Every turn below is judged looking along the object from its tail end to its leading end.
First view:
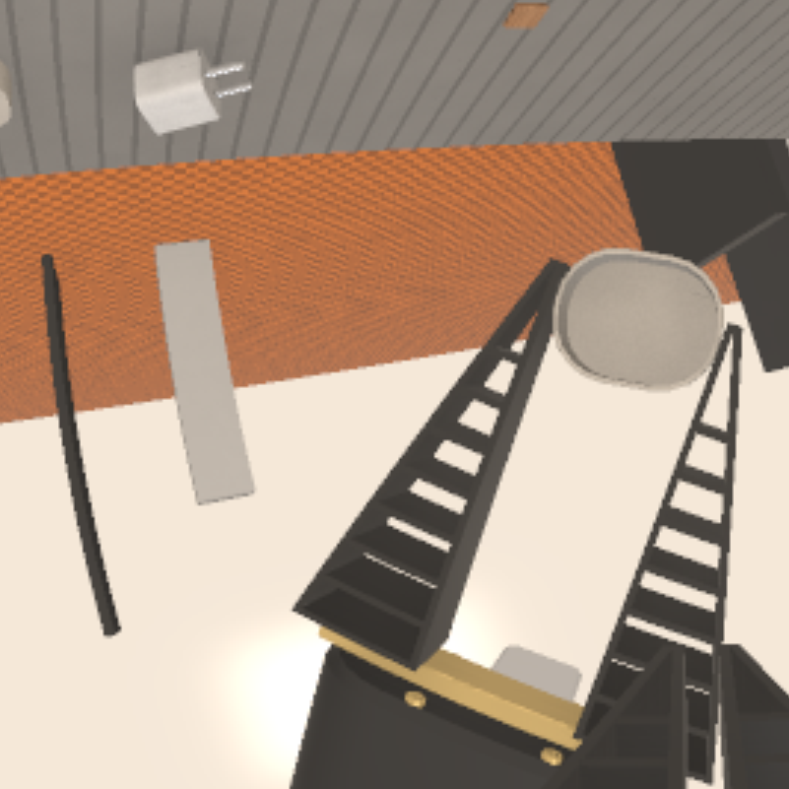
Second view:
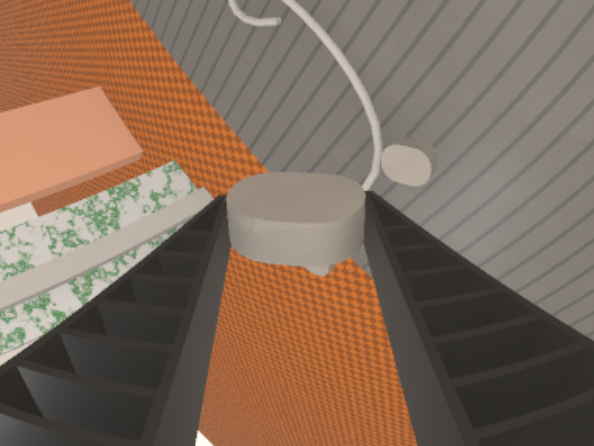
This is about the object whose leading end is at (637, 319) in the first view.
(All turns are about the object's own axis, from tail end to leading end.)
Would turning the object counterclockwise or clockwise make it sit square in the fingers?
Counterclockwise
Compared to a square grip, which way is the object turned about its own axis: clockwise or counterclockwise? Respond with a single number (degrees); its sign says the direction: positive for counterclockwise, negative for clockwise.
-11
